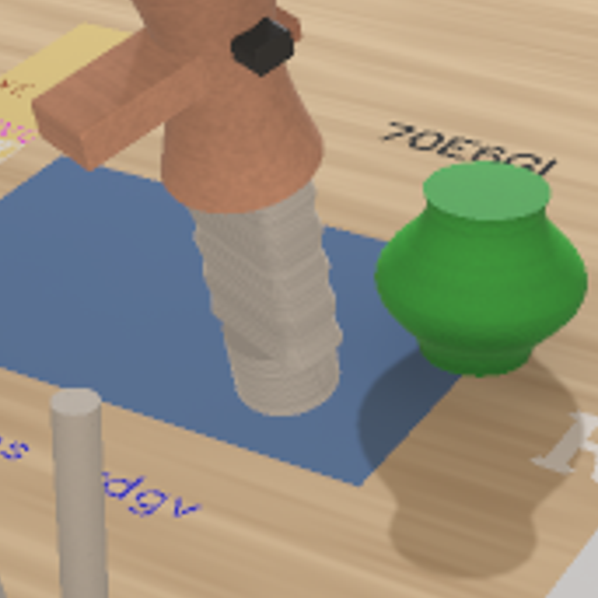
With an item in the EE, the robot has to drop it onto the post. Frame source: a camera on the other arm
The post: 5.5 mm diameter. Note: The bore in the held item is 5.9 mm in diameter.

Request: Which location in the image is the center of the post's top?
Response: (75, 401)
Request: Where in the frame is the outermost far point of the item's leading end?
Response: (283, 342)
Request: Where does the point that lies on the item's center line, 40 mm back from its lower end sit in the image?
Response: (222, 66)
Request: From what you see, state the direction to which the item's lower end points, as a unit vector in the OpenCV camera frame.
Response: [0.24, 0.68, 0.69]
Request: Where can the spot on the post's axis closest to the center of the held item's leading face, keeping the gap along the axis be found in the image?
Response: (71, 325)
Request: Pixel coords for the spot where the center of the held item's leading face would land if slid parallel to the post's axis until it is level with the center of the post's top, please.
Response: (286, 458)
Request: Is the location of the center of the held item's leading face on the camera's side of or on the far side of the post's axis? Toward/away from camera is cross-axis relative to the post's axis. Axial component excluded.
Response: camera's side
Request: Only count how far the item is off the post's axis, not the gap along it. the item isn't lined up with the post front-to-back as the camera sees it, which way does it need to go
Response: back, away from the camera
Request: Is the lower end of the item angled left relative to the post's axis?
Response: no
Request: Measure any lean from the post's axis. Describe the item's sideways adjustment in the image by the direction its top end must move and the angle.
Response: Right, 10°
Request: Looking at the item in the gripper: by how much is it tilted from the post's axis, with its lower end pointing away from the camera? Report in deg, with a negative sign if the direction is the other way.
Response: 13
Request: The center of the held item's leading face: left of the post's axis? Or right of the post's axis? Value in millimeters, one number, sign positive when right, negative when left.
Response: 22.0
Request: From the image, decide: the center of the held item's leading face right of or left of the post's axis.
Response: right
